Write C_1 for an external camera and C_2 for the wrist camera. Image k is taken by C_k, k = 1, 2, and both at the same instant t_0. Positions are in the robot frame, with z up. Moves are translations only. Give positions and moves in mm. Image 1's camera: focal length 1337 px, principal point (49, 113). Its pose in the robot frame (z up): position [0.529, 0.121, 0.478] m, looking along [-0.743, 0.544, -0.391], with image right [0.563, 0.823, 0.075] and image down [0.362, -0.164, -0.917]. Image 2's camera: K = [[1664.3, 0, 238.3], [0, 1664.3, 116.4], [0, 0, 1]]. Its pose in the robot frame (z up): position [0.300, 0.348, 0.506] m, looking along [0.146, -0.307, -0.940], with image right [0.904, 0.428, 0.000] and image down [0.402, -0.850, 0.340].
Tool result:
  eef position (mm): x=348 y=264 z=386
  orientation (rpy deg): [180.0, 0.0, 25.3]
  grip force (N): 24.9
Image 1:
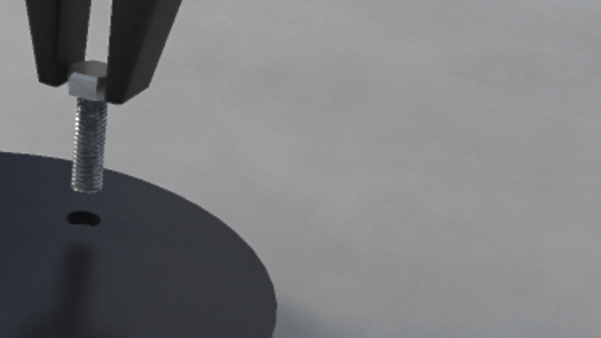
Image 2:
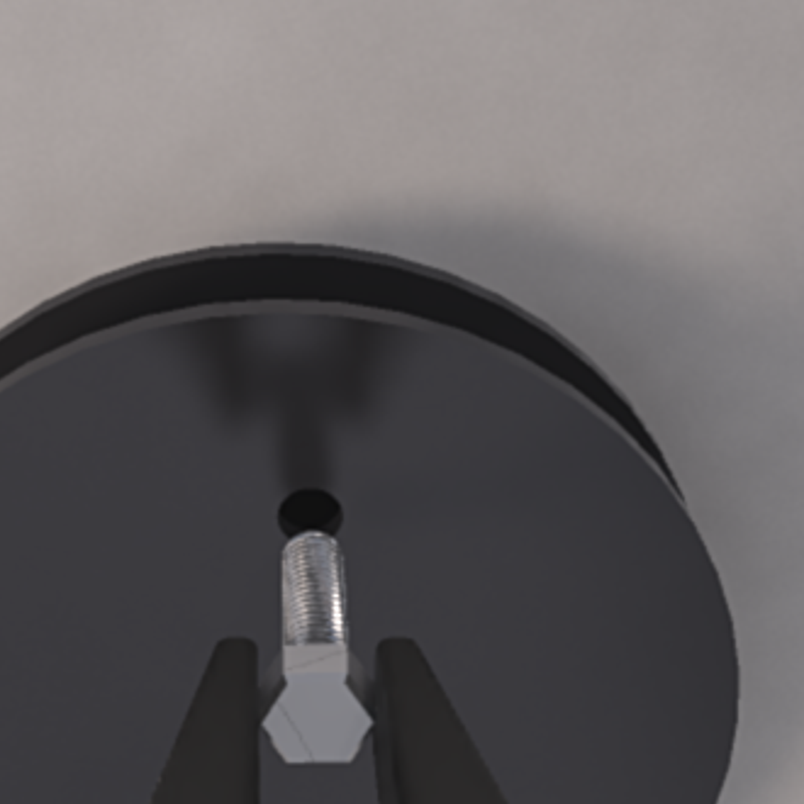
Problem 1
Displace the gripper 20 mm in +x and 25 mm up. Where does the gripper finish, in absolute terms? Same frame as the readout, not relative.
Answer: x=368 y=264 z=411

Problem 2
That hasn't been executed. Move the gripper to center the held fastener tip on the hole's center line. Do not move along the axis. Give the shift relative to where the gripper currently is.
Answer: x=0 y=0 z=0
